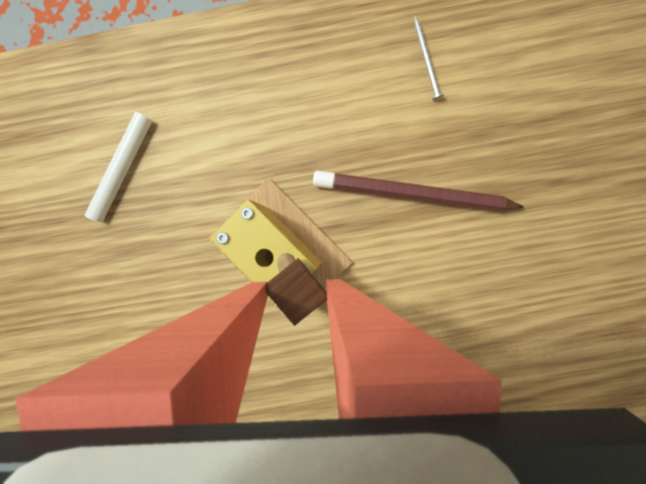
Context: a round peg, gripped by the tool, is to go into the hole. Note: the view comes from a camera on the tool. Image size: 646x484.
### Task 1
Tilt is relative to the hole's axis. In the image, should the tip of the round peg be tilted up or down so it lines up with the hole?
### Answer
down
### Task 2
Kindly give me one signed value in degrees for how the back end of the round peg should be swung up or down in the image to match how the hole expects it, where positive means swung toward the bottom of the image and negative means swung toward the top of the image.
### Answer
-8°
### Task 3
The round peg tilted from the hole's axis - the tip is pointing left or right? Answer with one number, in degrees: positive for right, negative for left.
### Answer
-12
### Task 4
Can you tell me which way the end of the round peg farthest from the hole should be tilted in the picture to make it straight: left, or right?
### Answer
Left
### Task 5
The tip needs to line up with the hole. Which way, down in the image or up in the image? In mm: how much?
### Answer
up, 1.2 mm
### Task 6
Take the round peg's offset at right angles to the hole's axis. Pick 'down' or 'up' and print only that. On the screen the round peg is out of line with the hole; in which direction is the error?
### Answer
down
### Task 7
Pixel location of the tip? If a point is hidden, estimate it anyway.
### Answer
(286, 261)
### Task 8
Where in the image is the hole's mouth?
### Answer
(264, 257)
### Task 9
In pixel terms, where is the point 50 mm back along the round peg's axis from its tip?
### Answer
(296, 289)
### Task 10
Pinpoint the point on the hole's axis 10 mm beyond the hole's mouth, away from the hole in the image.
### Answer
(260, 258)
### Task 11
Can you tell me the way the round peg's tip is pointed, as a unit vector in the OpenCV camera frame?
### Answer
[-0.17, -0.15, 0.97]
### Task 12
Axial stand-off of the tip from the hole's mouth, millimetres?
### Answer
Hard to tell when looking along the axis: about 9 to 29 mm. A look from the side would settle it.
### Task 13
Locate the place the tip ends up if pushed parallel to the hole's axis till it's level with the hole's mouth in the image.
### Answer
(289, 260)
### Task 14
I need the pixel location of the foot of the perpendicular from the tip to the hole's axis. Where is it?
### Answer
(259, 259)
